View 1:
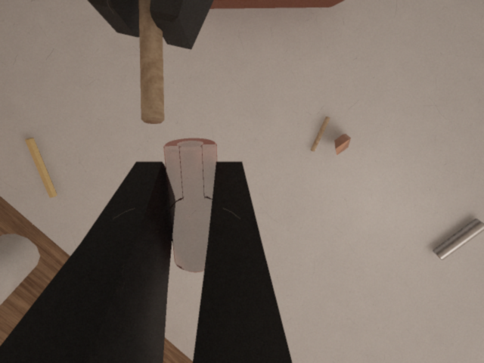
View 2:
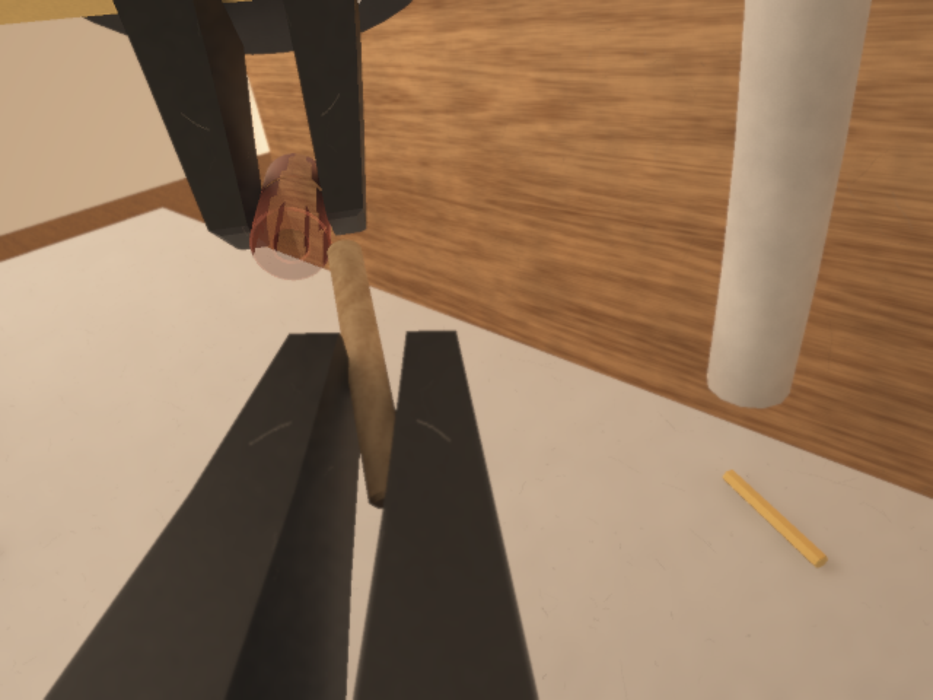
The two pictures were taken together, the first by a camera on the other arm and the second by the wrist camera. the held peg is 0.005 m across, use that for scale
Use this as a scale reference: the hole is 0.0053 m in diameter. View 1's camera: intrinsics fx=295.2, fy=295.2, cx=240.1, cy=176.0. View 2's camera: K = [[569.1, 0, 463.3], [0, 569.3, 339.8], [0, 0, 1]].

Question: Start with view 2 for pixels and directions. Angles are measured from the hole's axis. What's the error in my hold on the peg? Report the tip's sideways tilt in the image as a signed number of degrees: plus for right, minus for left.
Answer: -6°
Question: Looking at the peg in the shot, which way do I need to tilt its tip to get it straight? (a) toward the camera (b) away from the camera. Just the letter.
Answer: b
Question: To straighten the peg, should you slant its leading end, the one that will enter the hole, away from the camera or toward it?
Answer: away
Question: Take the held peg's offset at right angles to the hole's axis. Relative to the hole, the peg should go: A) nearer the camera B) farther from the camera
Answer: B
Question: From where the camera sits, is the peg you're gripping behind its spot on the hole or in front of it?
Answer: In front
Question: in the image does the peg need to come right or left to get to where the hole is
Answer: left
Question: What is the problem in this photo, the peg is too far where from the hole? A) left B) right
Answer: B
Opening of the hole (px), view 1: (190, 143)
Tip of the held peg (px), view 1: (152, 122)
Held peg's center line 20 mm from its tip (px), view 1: (151, 34)
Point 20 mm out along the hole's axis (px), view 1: (184, 49)
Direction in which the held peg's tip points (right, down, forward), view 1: [0.03, 1.00, -0.02]
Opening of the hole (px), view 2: (291, 246)
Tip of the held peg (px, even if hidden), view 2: (344, 249)
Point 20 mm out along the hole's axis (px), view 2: (284, 308)
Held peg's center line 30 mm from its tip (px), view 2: (377, 426)
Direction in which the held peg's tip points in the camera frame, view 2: [-0.25, -0.80, 0.55]
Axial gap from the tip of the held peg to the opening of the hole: 5.0 mm
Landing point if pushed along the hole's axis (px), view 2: (343, 236)
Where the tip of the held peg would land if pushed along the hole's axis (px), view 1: (155, 144)
